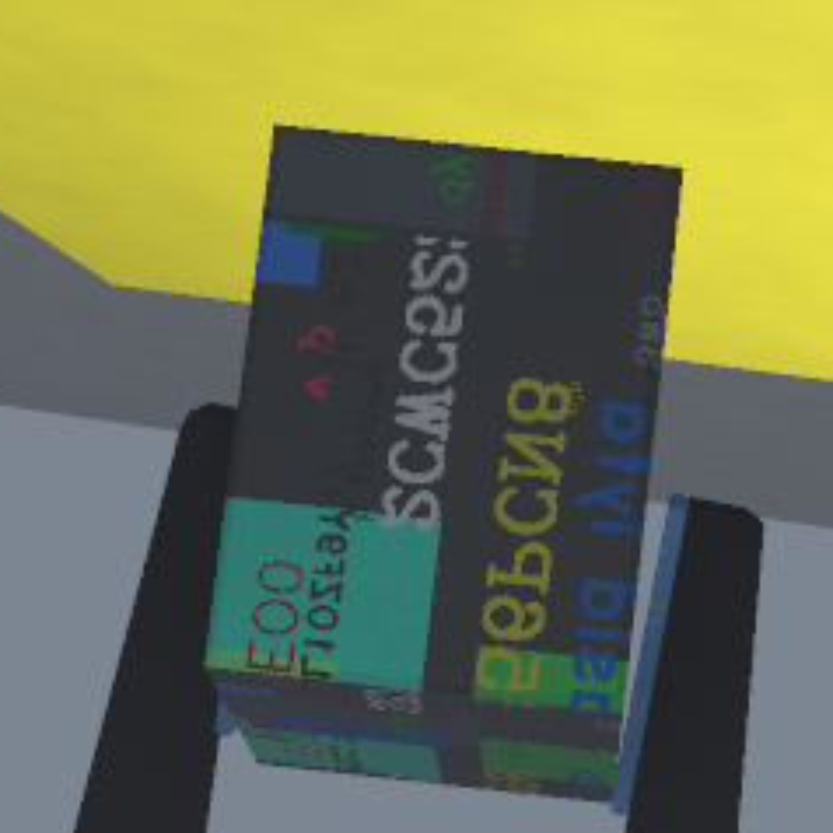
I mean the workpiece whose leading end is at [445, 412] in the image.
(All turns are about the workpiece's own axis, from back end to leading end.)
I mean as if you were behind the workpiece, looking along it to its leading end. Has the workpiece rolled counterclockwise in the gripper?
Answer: no
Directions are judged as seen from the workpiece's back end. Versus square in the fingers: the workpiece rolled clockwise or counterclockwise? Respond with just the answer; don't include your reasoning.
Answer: clockwise
